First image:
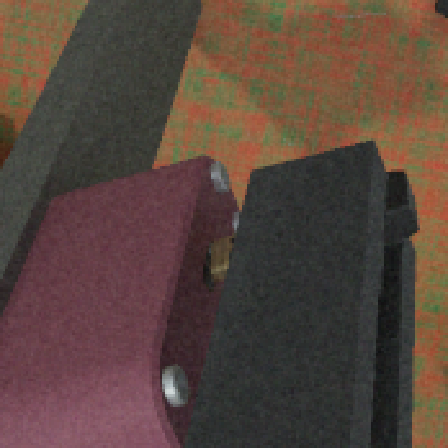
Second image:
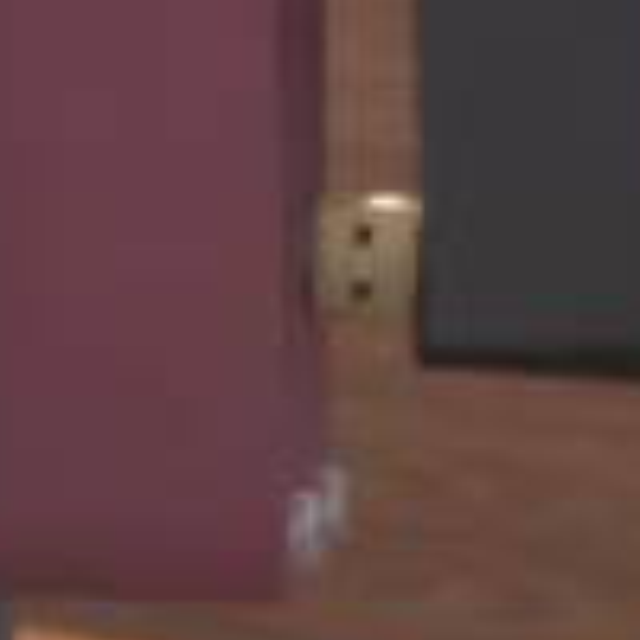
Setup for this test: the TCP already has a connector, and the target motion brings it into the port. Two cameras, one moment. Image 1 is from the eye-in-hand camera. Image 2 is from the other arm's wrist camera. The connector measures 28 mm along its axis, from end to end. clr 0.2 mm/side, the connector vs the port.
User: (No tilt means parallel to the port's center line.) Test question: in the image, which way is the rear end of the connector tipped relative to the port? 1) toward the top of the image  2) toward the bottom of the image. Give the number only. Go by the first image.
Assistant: 1
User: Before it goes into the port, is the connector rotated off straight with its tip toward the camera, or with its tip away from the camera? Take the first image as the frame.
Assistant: It's rotated with its tip toward the camera.
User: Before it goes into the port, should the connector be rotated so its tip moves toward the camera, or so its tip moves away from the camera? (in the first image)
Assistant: It should be rotated so its tip moves away from the camera.
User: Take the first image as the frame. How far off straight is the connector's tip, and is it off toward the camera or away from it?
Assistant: 2°, toward the camera
